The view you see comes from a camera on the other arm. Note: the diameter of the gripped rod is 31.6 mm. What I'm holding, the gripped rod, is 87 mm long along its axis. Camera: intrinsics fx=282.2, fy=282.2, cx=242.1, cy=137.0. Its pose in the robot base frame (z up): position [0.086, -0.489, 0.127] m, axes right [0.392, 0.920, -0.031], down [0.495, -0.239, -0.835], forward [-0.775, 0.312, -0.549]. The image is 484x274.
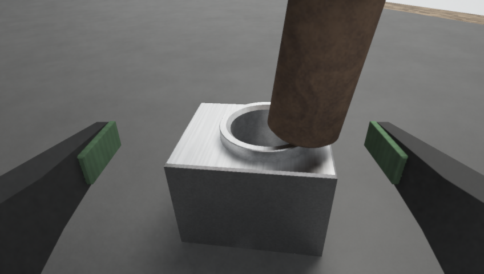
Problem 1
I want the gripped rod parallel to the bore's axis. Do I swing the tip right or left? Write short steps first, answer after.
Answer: Tip at [301, 129]
50 mm back along its center line: [332, 8]
If it were straight, that would be at [314, 7]
The difference has a component of 18.9 px right
At about 2.96 px/mm, that's 18.9 / 2.96 = 6.4 mm
Its upper end leans asin(6.4 / 50) = 7° that way, so its tip points left
Final answer: Right

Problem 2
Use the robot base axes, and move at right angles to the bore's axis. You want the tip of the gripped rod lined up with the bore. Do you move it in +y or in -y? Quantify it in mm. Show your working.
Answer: Move right ≈ -16.2 mm, along [0.52, 0.85, 0.00]
Move away from the camera ≈ 7.8 mm, along [-0.85, 0.52, 0.00]
y: -16.2 × 0.85 + 7.8 × 0.52 = -9.7 mm
Final answer: -y, 9.7 mm

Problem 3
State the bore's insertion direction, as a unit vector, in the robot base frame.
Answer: [0.00, 0.00, -1.00]

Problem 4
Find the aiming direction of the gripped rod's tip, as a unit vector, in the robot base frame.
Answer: [-0.06, -0.12, -0.99]

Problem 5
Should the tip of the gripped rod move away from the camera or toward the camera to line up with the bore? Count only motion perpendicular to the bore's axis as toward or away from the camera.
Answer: Away

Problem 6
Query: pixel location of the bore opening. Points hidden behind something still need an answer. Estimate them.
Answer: [266, 123]

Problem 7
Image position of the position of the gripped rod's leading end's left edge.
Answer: [271, 124]

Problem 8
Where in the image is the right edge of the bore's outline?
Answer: [304, 124]

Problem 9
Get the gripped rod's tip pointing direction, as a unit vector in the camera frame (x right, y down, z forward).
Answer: [-0.10, 0.83, 0.55]

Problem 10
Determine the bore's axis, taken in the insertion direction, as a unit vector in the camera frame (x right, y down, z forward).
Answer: [0.03, 0.84, 0.55]

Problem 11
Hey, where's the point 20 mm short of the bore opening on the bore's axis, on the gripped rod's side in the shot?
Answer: [267, 83]

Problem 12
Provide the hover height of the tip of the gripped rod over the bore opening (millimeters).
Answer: 1.9 mm

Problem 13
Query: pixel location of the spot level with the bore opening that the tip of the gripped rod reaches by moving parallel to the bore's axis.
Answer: [301, 133]
